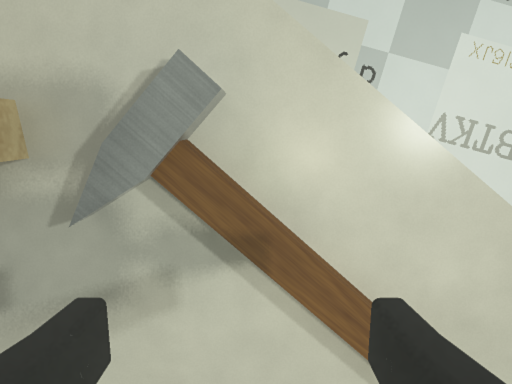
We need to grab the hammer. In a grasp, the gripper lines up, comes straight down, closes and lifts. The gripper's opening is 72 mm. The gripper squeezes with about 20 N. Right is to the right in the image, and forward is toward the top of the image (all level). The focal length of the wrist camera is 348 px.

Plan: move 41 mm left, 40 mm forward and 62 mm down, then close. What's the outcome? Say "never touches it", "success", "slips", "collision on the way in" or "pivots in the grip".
success

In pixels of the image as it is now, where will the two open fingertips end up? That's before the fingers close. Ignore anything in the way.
(66, 164) and (233, 164)

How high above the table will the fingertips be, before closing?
20 mm
